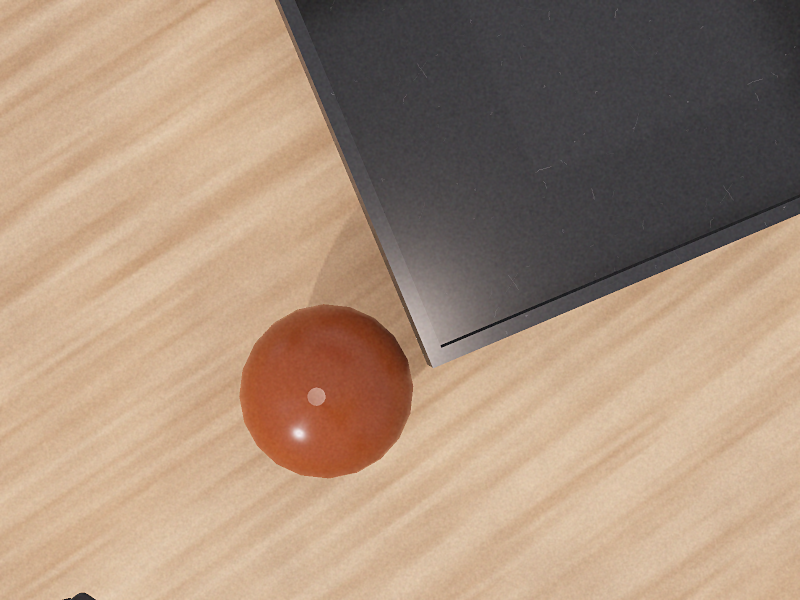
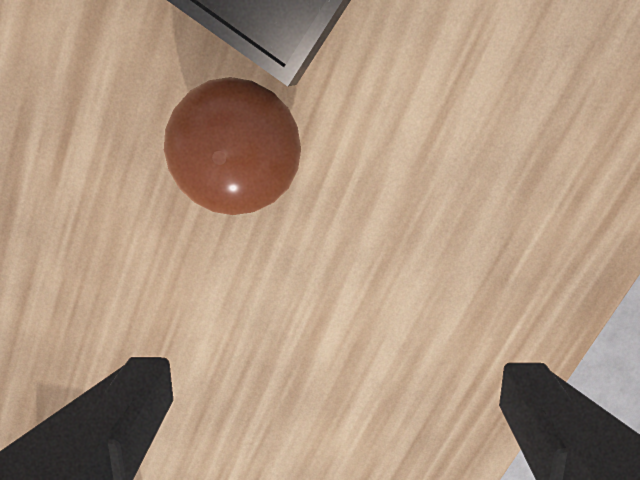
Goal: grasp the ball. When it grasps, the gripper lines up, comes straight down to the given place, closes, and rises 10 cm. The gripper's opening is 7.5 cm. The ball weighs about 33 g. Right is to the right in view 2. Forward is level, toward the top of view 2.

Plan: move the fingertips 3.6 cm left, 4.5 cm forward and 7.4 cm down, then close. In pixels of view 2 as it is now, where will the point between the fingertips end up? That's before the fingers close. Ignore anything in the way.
(230, 143)

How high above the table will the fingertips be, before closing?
2.9 cm

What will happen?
It's held firmly, and lifts cleanly.

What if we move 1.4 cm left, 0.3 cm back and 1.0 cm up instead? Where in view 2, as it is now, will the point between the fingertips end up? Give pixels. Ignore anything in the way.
(267, 421)

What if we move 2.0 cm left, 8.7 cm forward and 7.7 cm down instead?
(275, 10)

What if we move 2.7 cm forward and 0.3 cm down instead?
(336, 269)

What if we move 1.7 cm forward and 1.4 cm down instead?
(335, 290)

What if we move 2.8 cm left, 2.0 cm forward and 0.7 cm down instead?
(216, 287)

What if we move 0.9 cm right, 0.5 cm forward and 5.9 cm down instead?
(361, 268)

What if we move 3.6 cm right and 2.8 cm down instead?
(464, 327)

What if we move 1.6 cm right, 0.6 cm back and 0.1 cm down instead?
(402, 404)
